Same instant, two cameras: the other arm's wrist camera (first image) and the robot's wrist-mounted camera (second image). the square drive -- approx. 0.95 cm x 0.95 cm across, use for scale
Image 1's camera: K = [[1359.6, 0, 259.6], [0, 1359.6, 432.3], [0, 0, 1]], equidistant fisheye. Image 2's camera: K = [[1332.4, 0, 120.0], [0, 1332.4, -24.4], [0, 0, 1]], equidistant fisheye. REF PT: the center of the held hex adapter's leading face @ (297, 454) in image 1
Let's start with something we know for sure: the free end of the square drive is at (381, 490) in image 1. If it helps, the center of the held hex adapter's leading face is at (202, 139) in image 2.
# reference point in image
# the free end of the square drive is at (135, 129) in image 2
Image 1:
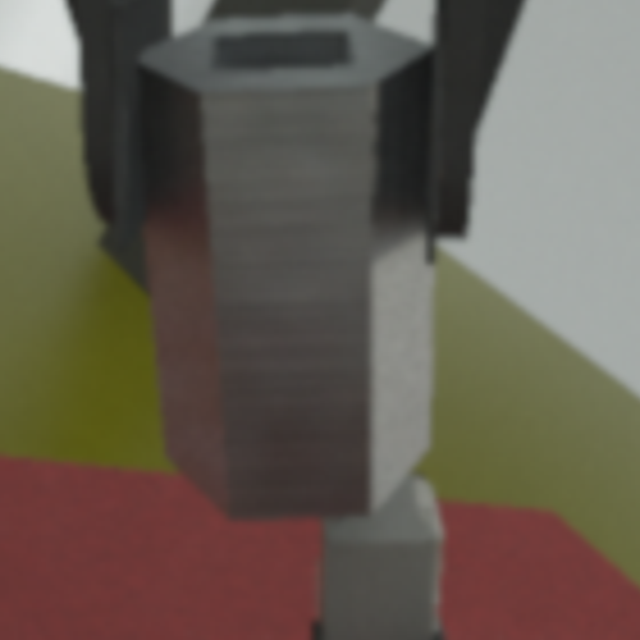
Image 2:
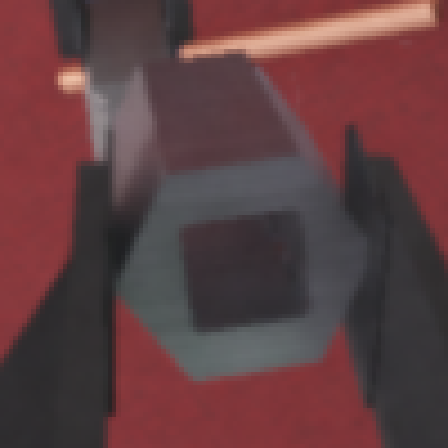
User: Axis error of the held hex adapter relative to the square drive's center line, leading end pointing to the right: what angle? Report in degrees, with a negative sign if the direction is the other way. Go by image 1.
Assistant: +2.1

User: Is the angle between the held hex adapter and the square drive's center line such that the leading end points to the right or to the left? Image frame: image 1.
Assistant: Right

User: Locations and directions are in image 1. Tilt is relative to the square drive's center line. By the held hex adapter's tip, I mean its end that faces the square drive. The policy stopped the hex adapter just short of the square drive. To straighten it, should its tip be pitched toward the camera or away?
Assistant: Its tip should be pitched toward the camera.
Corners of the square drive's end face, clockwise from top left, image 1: (331, 468), (423, 468), (433, 513), (336, 513)
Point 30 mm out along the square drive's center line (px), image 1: (395, 128)
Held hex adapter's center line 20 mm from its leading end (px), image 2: (225, 209)
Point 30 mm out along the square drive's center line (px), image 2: (144, 272)
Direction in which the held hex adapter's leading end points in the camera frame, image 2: [-0.05, -0.20, 0.98]
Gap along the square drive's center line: 2.8 mm
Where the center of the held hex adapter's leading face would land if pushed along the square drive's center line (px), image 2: (200, 128)
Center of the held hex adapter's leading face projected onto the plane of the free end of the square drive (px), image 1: (297, 485)

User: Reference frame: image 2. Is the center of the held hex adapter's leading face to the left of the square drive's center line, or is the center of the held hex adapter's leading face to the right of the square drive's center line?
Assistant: Right
